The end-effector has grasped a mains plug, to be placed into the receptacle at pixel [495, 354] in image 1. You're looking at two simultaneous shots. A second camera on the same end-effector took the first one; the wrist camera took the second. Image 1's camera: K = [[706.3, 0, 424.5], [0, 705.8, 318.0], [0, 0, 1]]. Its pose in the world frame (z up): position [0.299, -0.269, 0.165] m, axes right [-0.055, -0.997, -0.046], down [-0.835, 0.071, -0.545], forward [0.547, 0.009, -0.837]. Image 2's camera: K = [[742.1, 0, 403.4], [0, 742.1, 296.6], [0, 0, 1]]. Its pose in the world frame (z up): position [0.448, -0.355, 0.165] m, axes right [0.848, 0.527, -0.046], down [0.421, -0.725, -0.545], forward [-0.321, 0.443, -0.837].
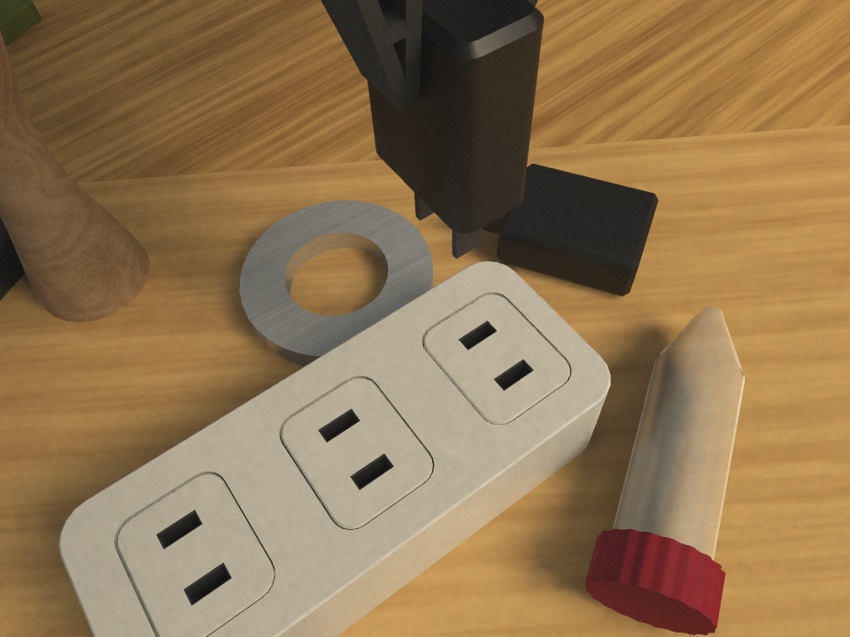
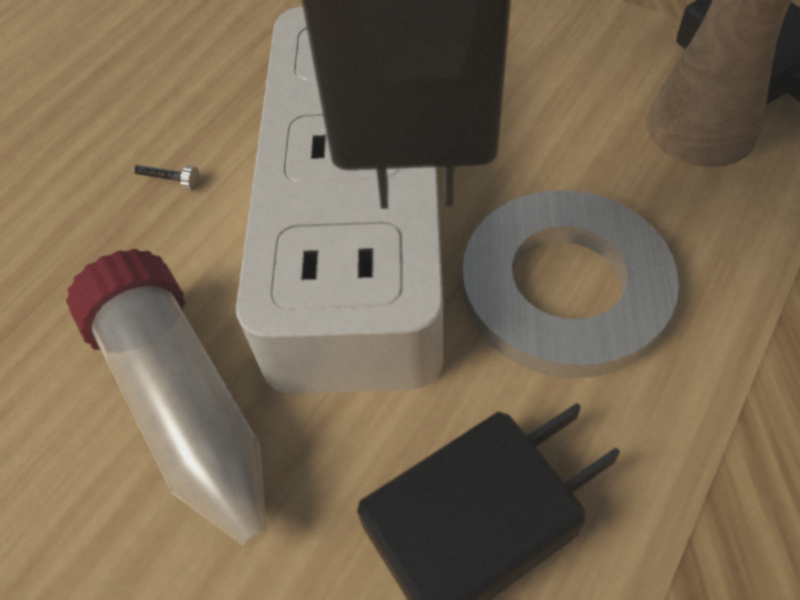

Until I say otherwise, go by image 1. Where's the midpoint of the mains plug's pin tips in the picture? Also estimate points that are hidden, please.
(448, 231)
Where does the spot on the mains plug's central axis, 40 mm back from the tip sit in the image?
(446, 67)
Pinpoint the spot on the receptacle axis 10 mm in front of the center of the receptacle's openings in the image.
(497, 330)
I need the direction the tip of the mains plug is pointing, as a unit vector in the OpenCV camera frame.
[0.04, 0.55, 0.83]
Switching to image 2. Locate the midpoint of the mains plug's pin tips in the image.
(416, 196)
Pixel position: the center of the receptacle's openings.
(337, 263)
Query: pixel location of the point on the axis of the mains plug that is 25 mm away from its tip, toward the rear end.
(412, 101)
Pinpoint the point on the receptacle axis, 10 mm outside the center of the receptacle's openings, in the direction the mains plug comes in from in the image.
(332, 236)
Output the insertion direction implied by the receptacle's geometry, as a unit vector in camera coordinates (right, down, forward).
[0.05, 0.55, 0.84]
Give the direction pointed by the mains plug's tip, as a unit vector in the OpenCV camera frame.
[0.05, 0.53, 0.84]
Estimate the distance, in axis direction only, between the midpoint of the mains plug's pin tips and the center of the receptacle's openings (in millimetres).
23.7 mm
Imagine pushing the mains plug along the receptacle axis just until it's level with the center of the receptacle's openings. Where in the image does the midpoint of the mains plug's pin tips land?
(420, 265)
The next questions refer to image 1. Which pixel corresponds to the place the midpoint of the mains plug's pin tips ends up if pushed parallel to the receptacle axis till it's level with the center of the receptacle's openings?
(449, 296)
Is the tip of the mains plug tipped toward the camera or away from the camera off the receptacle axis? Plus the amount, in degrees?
0 degrees
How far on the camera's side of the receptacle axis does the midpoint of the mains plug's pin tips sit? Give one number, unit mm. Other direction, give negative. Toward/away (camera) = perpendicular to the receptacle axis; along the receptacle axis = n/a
-15.5
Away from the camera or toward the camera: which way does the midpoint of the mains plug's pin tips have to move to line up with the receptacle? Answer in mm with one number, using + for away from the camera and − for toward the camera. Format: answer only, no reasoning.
-15.5
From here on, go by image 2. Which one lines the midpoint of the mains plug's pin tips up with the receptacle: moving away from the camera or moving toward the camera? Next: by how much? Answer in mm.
Away, 3.4 mm
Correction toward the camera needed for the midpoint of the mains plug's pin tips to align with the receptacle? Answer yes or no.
No
